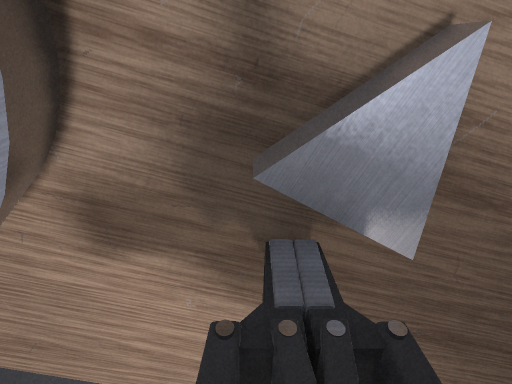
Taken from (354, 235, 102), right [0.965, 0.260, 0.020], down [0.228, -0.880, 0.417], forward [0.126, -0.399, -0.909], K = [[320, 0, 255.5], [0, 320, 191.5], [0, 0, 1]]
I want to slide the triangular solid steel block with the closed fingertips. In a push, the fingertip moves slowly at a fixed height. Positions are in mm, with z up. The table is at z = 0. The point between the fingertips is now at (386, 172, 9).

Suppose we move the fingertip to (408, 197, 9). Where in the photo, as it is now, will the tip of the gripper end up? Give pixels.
(377, 211)

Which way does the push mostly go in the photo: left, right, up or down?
right

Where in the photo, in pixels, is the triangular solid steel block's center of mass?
(370, 156)

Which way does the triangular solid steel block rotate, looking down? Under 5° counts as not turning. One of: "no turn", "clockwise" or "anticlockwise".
anticlockwise
